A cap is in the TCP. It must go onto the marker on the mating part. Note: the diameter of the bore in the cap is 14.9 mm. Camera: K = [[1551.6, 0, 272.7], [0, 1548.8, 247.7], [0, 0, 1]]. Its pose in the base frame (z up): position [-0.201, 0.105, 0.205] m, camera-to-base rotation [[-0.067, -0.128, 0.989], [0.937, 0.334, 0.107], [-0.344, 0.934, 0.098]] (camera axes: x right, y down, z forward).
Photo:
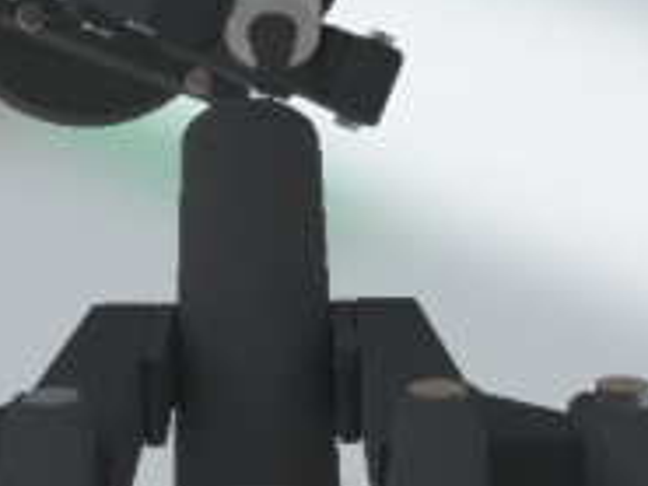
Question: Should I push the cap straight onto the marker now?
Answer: Not yet. Tilt the cap's back end 5.8° nearer to the camera, pivoting on its leading end. Shift the cap 3 mm to the right and 3 mm nearer to the camera. Then slide it straight on.

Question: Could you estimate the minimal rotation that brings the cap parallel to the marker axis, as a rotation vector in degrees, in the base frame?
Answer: [1, -5, 3]

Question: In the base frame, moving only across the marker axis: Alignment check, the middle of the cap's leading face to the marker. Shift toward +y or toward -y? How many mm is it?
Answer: 2 mm +y

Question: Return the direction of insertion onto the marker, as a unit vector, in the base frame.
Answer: [0.80, -0.16, -0.57]
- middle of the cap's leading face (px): (250, 145)
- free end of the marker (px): (272, 67)
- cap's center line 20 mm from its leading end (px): (253, 272)
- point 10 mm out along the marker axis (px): (273, 117)
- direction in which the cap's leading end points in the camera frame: [-0.02, -0.76, 0.65]
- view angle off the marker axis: 37.1°
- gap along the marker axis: 11 mm
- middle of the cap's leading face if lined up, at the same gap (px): (273, 124)
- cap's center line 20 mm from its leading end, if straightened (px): (250, 260)
